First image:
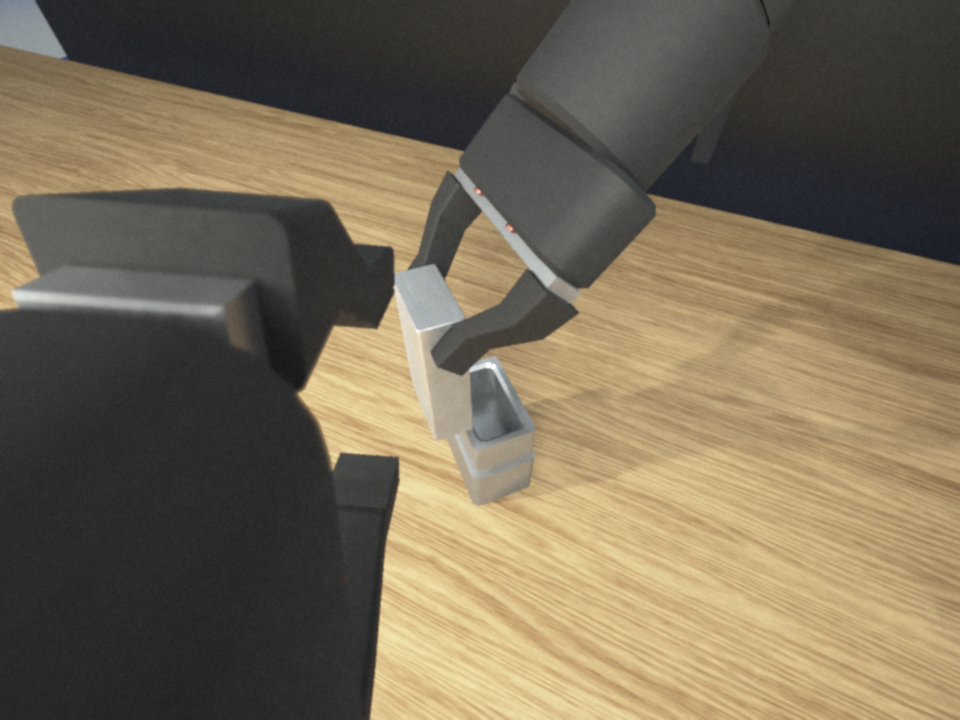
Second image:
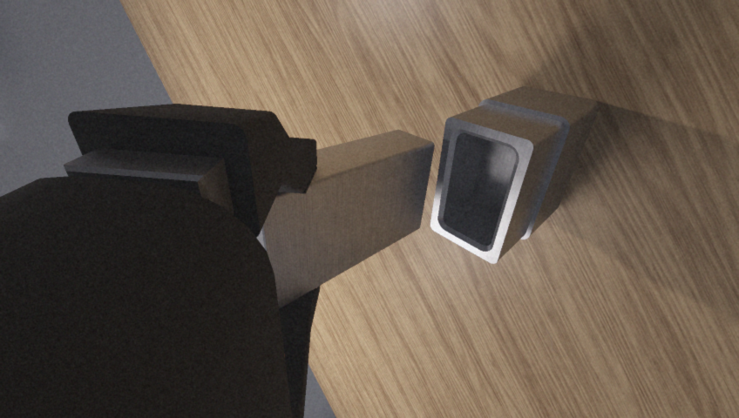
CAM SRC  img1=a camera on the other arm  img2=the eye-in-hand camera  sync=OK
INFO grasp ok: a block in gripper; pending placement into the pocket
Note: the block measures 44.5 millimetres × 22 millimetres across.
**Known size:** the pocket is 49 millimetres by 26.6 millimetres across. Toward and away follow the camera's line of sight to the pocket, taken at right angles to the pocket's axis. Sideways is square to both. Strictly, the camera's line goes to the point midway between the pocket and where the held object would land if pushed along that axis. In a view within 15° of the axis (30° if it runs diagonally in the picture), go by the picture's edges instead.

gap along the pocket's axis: 10 mm
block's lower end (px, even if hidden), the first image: (441, 405)
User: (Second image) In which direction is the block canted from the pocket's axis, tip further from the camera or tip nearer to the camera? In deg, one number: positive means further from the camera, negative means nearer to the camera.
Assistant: +3
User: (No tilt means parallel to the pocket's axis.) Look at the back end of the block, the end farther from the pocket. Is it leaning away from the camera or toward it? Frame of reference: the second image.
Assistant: Toward it
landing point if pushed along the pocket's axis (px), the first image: (442, 415)
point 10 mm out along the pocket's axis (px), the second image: (459, 202)
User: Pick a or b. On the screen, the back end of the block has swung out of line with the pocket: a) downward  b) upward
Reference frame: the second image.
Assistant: b
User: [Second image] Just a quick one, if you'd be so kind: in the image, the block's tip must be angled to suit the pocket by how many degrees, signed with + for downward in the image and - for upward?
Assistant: -3°
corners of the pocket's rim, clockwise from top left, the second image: (455, 131), (516, 151), (487, 250), (439, 224)
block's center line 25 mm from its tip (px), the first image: (437, 375)
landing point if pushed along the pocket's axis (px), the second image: (422, 173)
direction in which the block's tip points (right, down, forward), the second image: [0.72, -0.32, 0.62]
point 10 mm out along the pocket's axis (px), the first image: (486, 389)
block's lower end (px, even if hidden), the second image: (409, 180)
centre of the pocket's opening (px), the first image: (486, 399)
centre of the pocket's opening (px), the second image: (472, 193)
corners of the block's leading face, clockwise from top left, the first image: (413, 383), (447, 373), (473, 428), (435, 441)
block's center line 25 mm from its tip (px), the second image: (370, 196)
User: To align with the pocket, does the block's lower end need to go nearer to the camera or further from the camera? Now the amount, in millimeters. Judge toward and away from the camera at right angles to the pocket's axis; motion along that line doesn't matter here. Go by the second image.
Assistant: 19 mm nearer
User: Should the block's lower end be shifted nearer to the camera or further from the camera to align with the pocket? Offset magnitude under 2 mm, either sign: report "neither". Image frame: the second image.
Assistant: nearer
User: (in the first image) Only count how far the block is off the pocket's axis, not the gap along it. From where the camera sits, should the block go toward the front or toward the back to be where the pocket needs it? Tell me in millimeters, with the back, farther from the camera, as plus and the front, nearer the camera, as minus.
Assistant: +10 mm
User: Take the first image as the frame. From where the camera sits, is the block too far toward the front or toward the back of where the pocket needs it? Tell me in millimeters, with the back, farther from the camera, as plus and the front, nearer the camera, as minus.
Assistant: -10 mm
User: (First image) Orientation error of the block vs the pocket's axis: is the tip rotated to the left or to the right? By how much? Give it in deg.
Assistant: 1 degree right
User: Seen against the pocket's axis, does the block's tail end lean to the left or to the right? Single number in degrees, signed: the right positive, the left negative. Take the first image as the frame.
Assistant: -1
